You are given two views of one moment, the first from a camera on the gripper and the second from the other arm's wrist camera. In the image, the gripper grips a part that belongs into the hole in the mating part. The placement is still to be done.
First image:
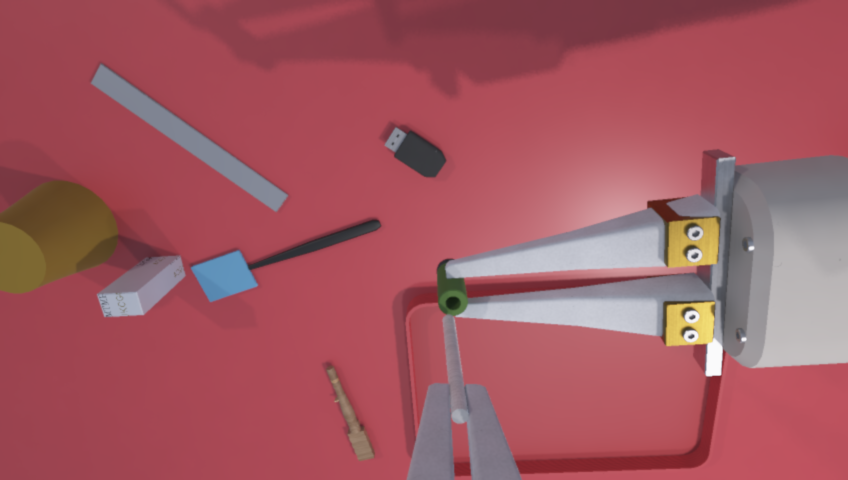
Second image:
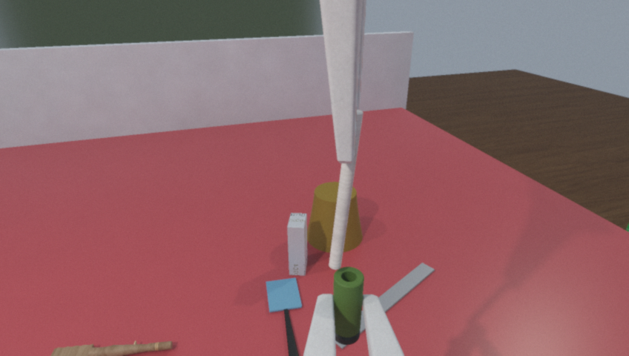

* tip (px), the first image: (448,320)
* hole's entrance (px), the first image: (453,303)
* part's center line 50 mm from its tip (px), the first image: (457,395)
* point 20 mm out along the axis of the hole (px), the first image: (455,330)
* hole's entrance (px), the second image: (348,276)
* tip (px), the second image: (335,265)
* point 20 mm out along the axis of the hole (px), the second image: (351,231)
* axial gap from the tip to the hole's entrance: 3.0 mm
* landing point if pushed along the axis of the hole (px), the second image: (334,271)
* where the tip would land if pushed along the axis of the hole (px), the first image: (448,316)

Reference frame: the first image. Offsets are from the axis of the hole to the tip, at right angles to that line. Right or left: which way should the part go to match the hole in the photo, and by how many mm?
Right, 2.2 mm

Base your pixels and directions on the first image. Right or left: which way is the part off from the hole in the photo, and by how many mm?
Left, 2.2 mm

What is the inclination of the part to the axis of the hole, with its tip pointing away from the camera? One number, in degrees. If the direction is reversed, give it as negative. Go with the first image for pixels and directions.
5

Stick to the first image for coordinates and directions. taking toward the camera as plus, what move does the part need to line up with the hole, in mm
+5.3 mm

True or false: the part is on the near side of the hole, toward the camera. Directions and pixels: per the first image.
False

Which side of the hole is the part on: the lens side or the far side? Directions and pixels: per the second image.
the far side

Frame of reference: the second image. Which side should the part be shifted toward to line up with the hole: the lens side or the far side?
the lens side
